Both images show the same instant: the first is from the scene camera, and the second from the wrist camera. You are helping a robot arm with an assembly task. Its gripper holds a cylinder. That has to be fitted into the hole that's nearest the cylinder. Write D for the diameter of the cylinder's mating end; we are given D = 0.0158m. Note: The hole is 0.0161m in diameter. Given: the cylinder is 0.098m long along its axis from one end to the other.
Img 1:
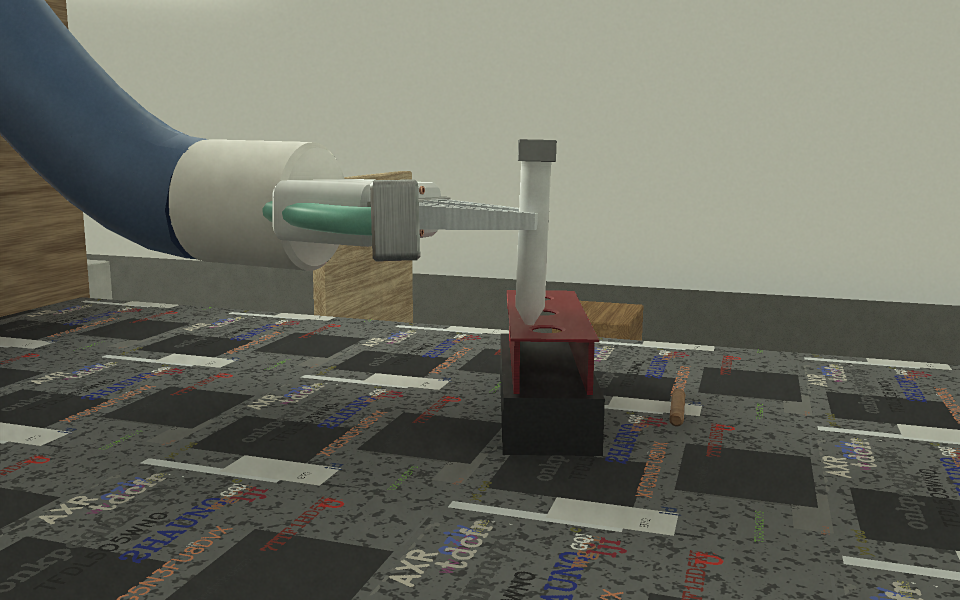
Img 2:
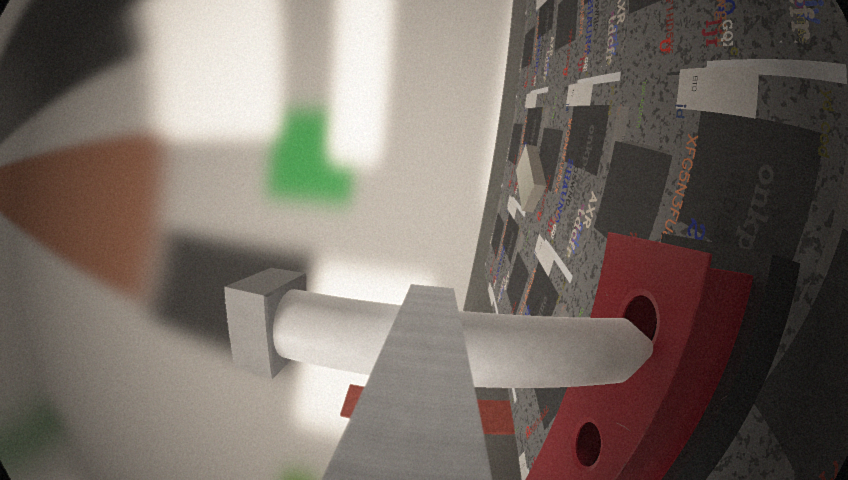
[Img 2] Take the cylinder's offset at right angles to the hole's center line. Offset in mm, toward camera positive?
7.3 mm
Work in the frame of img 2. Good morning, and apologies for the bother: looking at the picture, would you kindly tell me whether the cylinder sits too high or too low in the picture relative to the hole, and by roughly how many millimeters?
Too low, by 6.7 mm
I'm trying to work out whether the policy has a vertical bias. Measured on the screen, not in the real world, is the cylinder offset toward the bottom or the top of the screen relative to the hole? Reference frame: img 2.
Bottom
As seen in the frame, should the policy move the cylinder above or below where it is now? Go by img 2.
Above
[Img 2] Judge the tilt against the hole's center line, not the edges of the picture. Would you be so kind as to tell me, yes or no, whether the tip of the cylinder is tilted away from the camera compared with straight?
No
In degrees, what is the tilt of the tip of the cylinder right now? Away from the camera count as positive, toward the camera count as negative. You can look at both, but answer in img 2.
-2°
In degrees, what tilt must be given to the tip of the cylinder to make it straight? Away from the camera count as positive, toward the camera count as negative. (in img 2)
+2°
